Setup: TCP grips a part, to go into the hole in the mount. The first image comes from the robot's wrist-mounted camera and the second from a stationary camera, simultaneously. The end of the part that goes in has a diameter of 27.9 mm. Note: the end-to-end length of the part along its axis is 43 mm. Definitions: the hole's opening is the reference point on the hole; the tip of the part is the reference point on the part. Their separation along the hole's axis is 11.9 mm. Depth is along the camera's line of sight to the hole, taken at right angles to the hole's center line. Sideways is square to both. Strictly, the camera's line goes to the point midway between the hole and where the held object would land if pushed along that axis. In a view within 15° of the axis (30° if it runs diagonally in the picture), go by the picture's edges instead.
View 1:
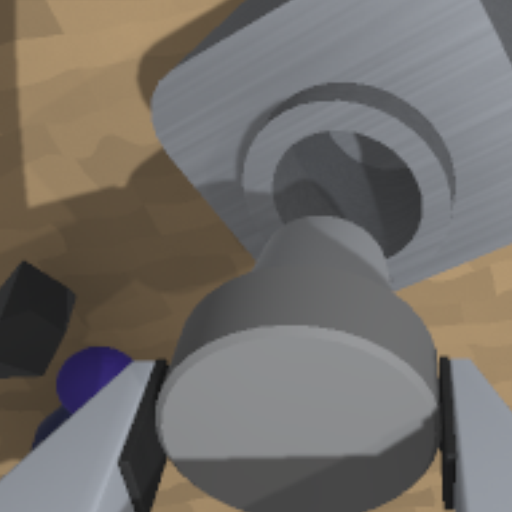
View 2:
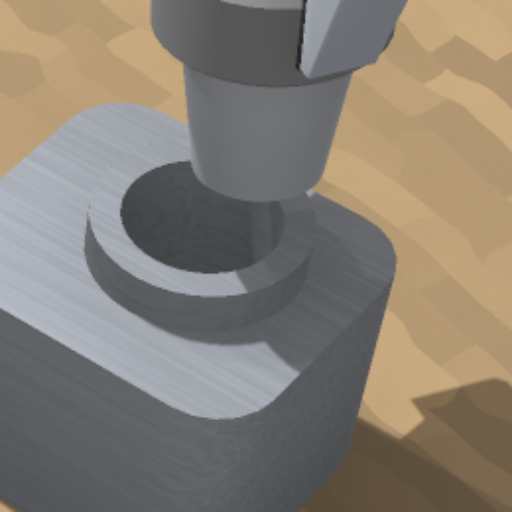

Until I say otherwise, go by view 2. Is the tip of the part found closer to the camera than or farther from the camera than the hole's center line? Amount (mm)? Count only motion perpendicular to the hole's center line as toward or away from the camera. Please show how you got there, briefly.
View 2: tip at (257, 163), hole at (202, 215)
View 1: tip at (325, 268), hole at (347, 201)
Let g be the gap along the axis, d the offset away from view 2's camera, and s the offset to the right in view 2
s ≈ 7.6 mm
In view 2 it looks 10.1 mm out along the axis: 0.73 g + 0.68 d - 0.01 s = 10.1
In view 1 it looks 0.7 mm across the axis (right is positive): 0.98 d - 0.18 s = 0.7
Solving: g = 12.0 mm, d = 2.1 mm
So: 2.1 mm farther
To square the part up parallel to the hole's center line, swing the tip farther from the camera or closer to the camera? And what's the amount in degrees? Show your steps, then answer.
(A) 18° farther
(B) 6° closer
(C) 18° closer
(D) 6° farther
If it were straight, the part would be seen about 49° from end-on
It's seen about 55° from end-on
Its rear end leans 55 - 49 = 6° farther from the camera, so its tip points closer to the camera
So: D
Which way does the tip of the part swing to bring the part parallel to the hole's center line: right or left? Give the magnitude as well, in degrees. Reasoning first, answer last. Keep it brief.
Tip at (257, 163)
30 mm back along its center line: (272, 8)
If it were straight, that would be at (285, 23)
The difference has a component of 14.7 px left
At about 6.29 px/mm, that's 14.7 / 6.29 = 2.3 mm
Its rear end leans asin(2.3 / 30) = 4° that way, so its tip points right
So: 4° left
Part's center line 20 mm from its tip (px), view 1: (315, 337)
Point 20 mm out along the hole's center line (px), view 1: (324, 259)
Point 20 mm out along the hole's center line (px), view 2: (217, 128)
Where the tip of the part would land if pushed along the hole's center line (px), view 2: (247, 214)
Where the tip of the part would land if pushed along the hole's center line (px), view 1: (338, 234)
